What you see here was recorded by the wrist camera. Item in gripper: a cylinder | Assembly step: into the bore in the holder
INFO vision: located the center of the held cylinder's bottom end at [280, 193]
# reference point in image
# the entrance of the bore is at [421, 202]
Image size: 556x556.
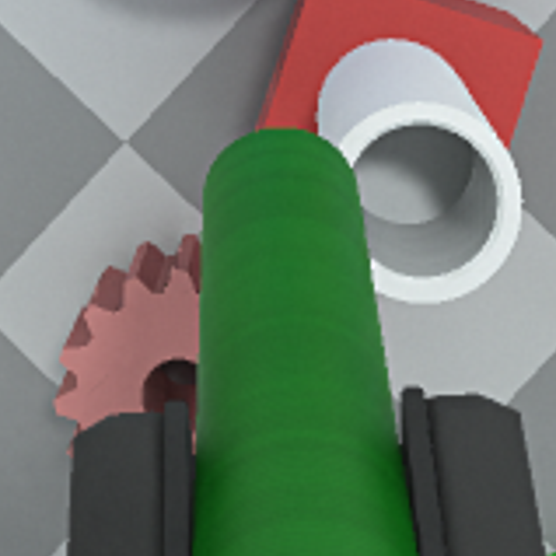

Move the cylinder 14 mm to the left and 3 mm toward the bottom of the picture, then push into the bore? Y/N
No. That move goes the wrong way. Tilt the cylinder's rear end 2.6° to the left and 17.0° toward the top of the picture, pivoting on its leading end. Shift the cylinder 14 mm to the right and 3 mm toward the bottom of the picture. Then slide it straight in.
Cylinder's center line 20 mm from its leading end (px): [288, 316]
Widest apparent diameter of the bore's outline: 155 px
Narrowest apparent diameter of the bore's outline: 151 px
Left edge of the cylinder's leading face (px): [210, 194]
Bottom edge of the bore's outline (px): [422, 279]

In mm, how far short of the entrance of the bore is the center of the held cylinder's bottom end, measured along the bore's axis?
Can't tell exactly from nearly end-on: probably 0 to 15 mm. A look from the side would help.
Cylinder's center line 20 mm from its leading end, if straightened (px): [277, 248]
